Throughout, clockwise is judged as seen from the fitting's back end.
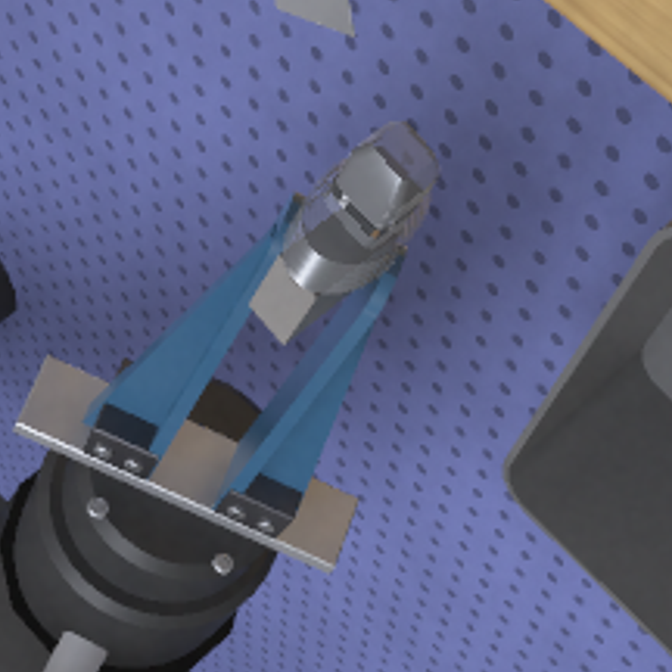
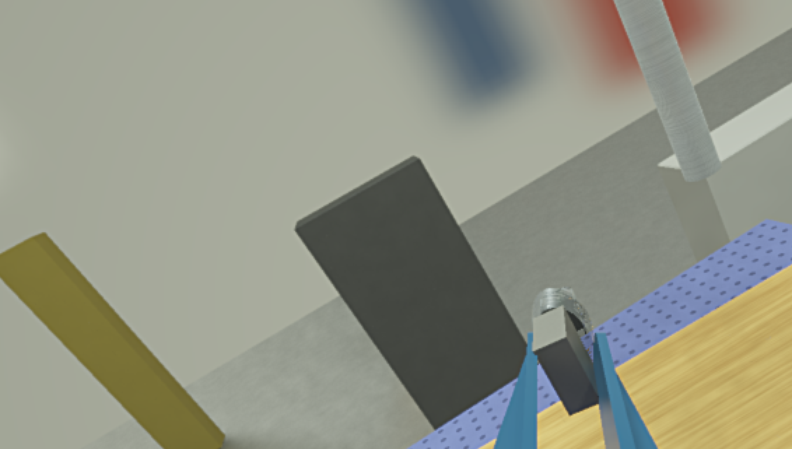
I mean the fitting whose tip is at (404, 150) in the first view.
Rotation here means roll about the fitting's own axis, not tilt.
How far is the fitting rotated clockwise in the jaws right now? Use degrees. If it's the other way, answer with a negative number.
-26
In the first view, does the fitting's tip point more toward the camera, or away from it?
toward
